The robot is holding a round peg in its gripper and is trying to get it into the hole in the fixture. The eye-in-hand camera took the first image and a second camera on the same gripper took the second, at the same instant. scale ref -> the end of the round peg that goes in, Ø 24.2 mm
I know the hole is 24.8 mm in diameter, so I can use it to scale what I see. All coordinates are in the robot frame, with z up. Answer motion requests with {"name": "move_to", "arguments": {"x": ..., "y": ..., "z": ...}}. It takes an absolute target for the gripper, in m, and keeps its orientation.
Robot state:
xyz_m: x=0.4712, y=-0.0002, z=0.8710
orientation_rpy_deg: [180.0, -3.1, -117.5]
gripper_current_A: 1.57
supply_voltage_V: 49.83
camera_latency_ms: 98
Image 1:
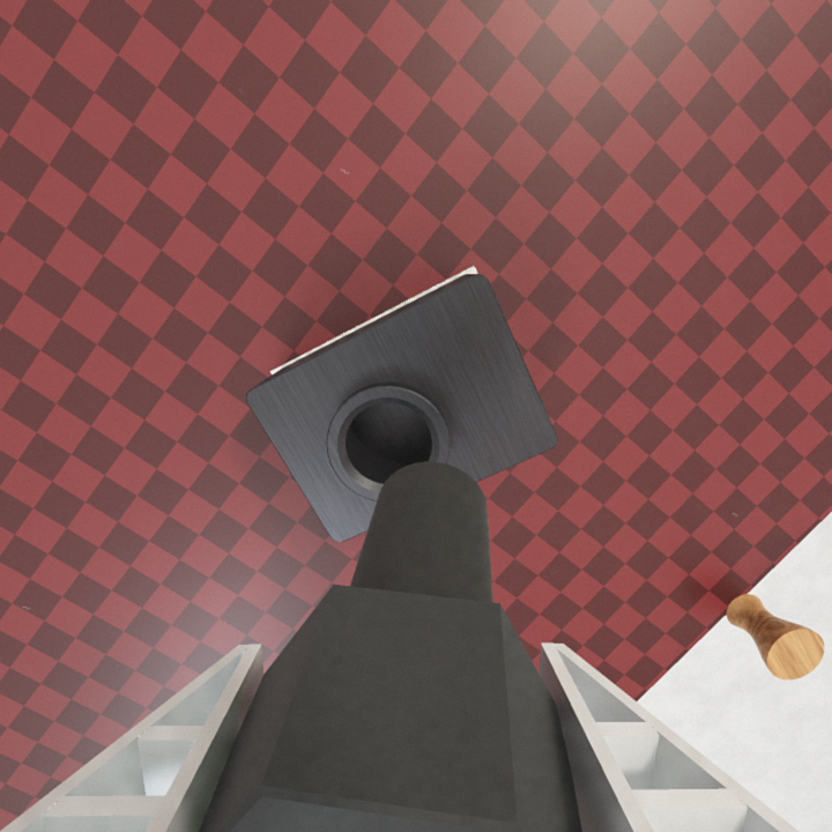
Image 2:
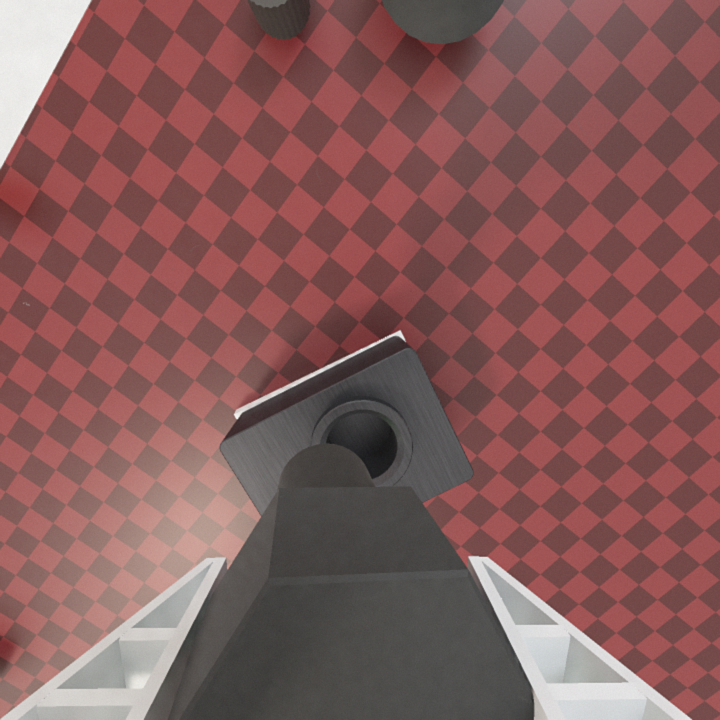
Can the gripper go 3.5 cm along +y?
{"name": "move_to", "arguments": {"x": 0.4712, "y": 0.0348, "z": 0.8710}}
